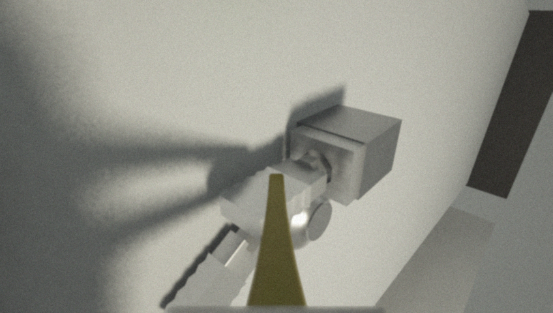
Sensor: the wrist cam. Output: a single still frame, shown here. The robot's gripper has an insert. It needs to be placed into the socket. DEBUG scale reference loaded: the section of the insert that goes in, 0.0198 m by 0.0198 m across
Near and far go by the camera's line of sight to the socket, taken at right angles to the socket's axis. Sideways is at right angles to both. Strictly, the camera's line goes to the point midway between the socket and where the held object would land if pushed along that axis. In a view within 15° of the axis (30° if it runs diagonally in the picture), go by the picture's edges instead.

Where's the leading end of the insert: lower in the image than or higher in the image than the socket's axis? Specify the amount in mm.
0.0 mm
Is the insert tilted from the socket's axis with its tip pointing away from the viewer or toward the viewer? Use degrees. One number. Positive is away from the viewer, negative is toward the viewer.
0
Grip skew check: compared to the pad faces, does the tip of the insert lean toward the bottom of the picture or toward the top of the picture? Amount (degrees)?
0 deg
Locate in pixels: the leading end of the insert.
(312, 170)
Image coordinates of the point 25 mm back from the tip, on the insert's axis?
(285, 187)
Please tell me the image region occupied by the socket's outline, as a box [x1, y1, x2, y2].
[300, 149, 332, 186]
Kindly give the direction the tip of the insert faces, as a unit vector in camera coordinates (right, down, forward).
[0.67, -0.35, 0.66]
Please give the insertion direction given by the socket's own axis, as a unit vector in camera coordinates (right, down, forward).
[0.67, -0.35, 0.66]
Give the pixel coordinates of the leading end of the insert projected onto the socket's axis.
(312, 170)
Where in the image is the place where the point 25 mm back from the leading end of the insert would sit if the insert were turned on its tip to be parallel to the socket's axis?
(285, 187)
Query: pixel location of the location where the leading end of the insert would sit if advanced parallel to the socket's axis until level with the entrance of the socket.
(315, 168)
